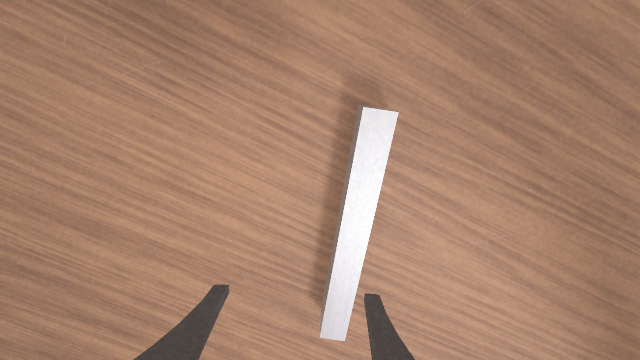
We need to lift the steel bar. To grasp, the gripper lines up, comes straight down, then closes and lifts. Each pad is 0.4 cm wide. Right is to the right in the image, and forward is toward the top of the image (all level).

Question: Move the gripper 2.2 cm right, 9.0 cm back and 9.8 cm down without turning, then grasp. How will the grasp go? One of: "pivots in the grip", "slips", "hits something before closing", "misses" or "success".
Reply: pivots in the grip

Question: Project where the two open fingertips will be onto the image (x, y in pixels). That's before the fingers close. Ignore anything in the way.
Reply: (307, 290) and (369, 294)

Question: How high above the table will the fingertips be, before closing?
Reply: 1.8 cm
